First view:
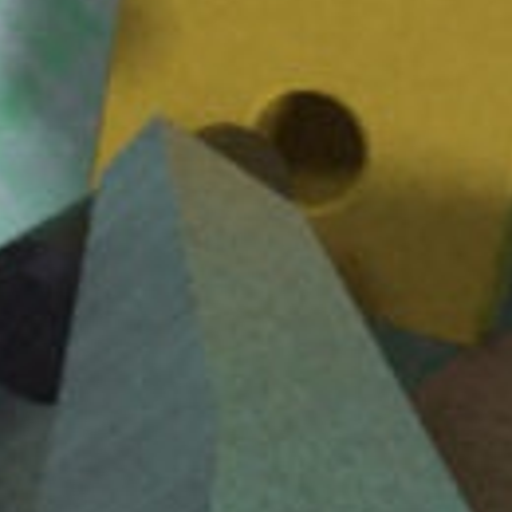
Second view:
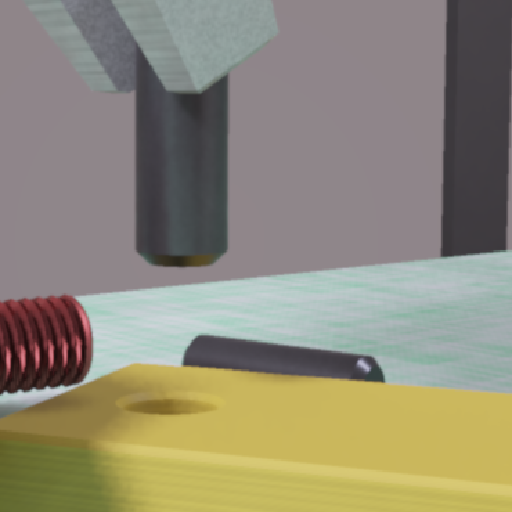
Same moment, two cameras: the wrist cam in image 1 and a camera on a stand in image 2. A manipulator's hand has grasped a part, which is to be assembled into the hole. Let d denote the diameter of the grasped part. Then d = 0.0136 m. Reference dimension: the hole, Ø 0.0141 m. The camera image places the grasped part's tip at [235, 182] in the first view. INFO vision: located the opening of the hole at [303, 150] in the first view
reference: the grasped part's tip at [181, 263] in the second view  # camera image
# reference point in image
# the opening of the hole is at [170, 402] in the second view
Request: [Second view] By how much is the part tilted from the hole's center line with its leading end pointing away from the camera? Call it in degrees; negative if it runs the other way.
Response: 0
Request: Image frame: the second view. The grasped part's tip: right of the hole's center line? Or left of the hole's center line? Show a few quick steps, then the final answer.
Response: Leading end at [181, 263], hole at [170, 402]
Gap along the axis ≈ 20.5 mm
Pushed straight in, it lands at [181, 400]
Its miss has a component of 10.7 px right
Scale that way ≈ 6.79 px/mm
Offset = 10.7 / 6.79 = 1.6 mm
=> right
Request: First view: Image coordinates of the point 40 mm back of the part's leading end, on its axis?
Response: [65, 304]
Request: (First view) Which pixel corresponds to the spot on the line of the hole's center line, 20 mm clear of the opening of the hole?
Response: [247, 194]
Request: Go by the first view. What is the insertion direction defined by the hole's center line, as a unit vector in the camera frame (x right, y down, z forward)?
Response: [0.43, -0.14, 0.89]
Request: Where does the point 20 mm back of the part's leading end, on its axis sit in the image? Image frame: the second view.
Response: [181, 126]
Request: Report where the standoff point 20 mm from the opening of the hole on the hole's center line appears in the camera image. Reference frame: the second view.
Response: [170, 267]
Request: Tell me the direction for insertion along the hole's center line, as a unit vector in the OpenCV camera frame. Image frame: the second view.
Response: [0.00, 0.99, 0.11]
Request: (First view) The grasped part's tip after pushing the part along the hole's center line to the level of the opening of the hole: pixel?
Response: [293, 138]
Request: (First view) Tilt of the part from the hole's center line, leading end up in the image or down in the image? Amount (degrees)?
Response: 0 degrees
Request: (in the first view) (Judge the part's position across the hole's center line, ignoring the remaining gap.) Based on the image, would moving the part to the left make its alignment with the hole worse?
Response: Yes
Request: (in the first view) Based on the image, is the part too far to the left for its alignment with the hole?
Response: Yes
